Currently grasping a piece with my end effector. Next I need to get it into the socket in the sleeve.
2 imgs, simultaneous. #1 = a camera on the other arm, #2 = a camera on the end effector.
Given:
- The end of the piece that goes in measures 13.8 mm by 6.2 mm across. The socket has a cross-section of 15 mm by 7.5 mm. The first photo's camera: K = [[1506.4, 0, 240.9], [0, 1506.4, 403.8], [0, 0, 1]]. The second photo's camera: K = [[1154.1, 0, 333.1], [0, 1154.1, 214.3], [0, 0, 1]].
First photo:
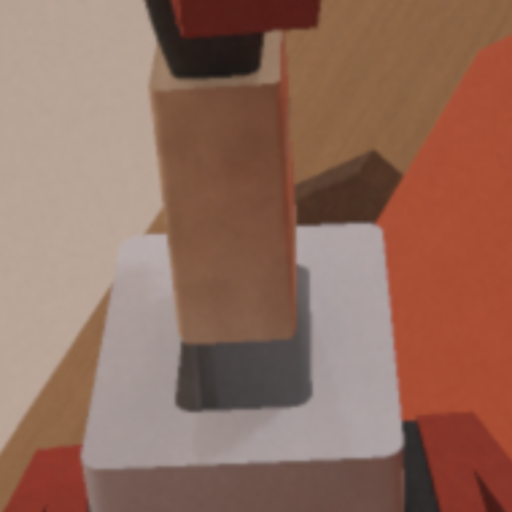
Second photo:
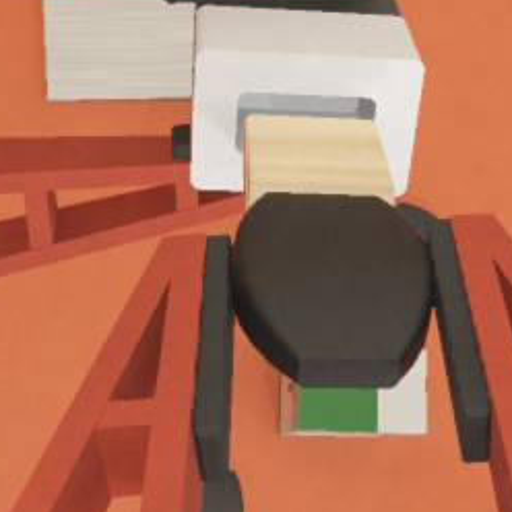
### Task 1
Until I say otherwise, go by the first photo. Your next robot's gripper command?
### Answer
It's lined up and straight, so push it straight in.

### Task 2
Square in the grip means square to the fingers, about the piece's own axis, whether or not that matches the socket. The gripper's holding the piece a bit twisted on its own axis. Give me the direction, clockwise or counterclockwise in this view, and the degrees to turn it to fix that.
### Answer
Counterclockwise, 9°

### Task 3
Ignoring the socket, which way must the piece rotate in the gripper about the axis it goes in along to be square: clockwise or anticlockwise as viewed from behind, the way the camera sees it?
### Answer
anticlockwise
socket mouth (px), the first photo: (246, 333)
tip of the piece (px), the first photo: (241, 277)
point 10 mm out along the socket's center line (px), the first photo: (232, 177)
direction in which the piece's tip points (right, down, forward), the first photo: [0.08, 0.81, 0.58]
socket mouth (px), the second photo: (305, 126)
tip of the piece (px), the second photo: (308, 142)
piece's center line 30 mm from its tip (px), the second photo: (337, 308)
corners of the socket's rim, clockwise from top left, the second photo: (238, 91), (377, 98), (369, 159), (234, 153)
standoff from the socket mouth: 3.7 mm
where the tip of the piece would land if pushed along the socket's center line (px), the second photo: (305, 126)
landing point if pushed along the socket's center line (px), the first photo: (246, 333)

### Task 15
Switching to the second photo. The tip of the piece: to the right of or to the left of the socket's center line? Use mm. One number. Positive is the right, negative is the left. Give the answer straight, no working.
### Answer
0.0
